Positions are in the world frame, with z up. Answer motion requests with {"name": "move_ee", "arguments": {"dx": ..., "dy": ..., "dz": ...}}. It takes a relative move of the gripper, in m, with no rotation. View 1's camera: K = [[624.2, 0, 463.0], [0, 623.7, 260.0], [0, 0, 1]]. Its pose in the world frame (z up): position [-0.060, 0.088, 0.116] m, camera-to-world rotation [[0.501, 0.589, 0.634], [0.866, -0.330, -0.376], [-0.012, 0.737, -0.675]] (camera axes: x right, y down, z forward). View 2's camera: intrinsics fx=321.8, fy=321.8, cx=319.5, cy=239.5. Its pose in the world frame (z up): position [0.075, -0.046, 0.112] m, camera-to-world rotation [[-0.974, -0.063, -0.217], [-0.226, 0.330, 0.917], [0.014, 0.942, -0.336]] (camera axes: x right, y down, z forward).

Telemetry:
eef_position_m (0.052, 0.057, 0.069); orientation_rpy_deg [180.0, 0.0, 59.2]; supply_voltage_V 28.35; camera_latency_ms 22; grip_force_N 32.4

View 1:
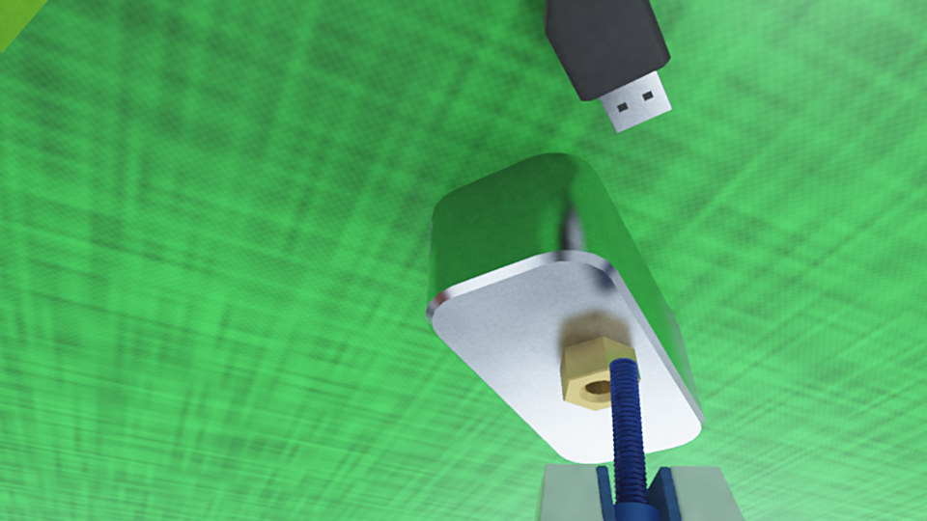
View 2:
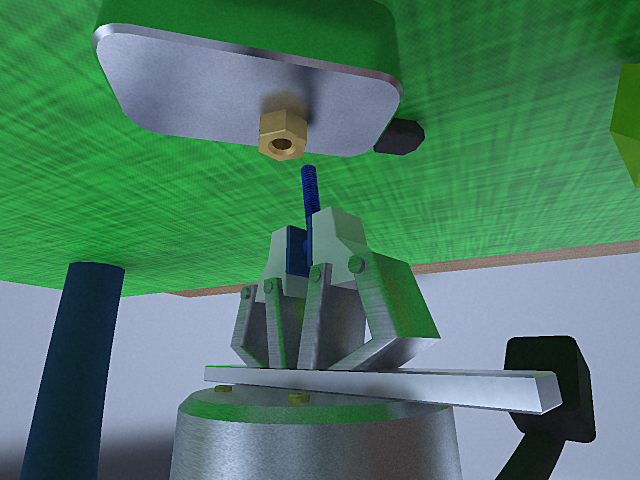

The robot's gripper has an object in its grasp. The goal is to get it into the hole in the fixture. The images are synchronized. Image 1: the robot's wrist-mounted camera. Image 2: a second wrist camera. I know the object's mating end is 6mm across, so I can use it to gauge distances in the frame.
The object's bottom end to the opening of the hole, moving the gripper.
{"name": "move_ee", "arguments": {"dx": 0.011, "dy": -0.009, "dz": -0.002}}
